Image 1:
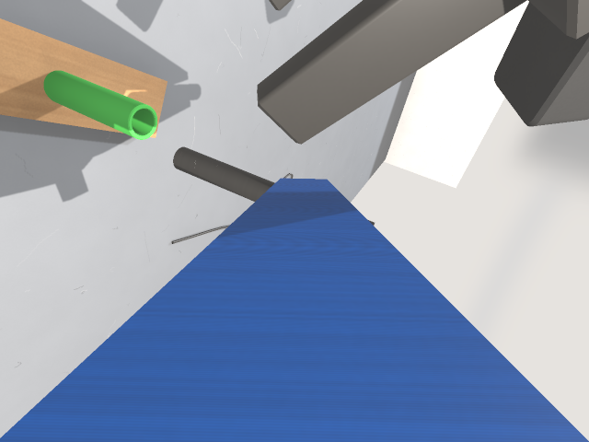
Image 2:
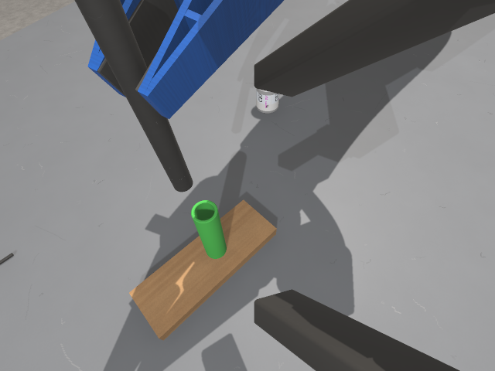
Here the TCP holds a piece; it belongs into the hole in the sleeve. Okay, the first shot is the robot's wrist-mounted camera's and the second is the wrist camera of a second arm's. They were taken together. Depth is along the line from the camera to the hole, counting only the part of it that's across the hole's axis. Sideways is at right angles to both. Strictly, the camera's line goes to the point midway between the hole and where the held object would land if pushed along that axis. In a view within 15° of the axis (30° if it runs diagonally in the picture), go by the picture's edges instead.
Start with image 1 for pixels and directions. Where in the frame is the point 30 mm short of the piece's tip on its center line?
(243, 183)
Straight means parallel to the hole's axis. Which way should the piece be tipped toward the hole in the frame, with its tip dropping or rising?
rising
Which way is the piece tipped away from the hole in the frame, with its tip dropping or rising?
dropping
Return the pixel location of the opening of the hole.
(144, 122)
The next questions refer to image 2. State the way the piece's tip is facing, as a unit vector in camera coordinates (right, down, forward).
[0.05, 0.55, 0.83]
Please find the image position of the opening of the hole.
(204, 211)
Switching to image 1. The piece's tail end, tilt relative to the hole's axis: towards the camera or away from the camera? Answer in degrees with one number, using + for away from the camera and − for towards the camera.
3
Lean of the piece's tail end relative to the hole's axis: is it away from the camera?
Yes
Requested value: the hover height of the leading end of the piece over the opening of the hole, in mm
20 mm
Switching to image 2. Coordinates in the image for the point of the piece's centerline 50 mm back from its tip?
(144, 100)
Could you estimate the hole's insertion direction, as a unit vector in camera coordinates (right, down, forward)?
[0.03, 0.59, 0.81]
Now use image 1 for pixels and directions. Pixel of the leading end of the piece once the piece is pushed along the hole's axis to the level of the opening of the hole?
(145, 142)
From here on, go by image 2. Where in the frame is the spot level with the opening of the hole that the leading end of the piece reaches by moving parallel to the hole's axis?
(191, 205)
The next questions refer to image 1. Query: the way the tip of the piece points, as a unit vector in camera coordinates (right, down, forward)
[-0.89, -0.38, 0.24]
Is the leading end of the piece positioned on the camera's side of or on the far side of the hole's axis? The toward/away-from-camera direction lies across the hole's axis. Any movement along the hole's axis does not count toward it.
Far side
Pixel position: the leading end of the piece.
(181, 158)
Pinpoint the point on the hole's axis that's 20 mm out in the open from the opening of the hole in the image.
(181, 138)
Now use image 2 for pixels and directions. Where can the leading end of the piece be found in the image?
(183, 183)
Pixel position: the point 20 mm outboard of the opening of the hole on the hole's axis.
(197, 189)
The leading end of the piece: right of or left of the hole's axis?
Left
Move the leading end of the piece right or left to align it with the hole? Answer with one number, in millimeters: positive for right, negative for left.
6
